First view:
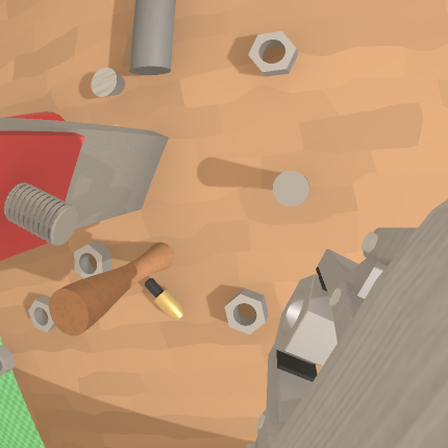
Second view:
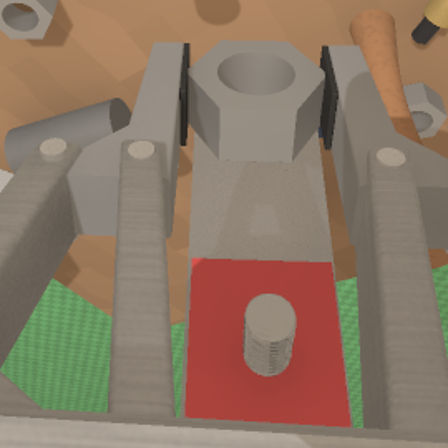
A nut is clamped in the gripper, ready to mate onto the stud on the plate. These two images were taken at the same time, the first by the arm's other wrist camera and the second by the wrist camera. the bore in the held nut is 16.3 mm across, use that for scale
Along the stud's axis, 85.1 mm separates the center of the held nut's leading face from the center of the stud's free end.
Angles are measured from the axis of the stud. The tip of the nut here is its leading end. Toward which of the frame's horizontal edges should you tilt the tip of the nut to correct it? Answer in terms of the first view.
Toward the top edge
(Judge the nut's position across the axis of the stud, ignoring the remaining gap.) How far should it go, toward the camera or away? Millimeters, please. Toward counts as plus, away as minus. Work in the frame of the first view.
-0.9 mm
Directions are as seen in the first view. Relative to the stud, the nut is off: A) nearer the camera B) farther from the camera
A
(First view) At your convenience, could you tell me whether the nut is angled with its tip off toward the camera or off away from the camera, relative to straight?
Toward
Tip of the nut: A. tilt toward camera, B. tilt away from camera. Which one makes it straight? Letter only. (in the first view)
B
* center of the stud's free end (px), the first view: (65, 226)
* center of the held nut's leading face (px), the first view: (292, 312)
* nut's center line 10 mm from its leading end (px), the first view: (319, 324)
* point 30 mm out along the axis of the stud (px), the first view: (133, 261)
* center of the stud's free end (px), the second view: (270, 316)
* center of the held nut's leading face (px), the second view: (253, 123)
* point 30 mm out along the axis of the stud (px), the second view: (275, 264)
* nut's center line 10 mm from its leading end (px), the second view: (255, 86)
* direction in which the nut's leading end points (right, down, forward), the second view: [0.03, 0.83, 0.55]
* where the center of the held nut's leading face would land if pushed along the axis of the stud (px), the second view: (244, 307)
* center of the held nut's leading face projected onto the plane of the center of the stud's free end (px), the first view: (75, 205)
